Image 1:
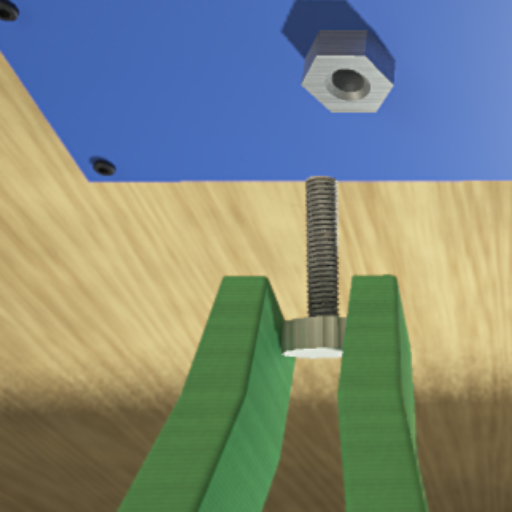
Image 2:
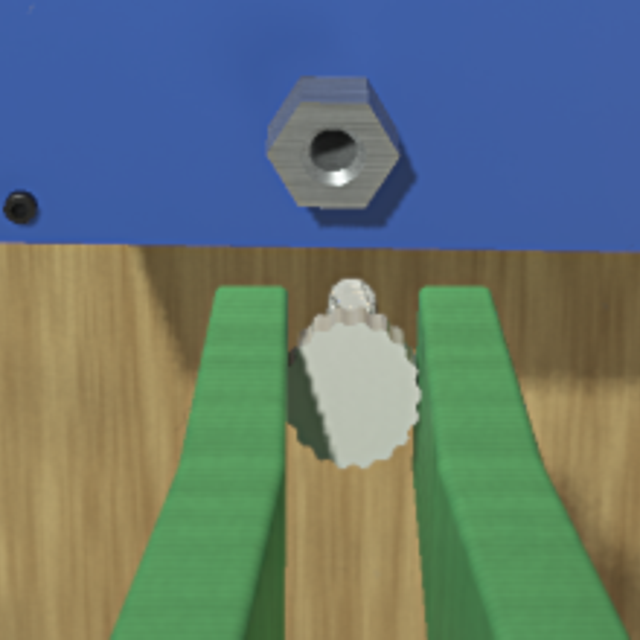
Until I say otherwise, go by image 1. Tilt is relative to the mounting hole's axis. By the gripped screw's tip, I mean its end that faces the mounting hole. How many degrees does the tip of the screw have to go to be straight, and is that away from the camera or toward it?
19°, away from the camera
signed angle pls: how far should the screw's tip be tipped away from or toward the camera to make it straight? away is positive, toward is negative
+19°
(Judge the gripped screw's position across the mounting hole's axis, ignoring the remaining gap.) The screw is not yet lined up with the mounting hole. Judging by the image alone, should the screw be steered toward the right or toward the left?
Toward the right
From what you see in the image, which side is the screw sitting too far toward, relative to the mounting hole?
The left
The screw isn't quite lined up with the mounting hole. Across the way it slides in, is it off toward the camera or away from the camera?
toward
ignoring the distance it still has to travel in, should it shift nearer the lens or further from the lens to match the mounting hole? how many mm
further from the lens, 2.4 mm
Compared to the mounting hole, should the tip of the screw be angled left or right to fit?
Right.
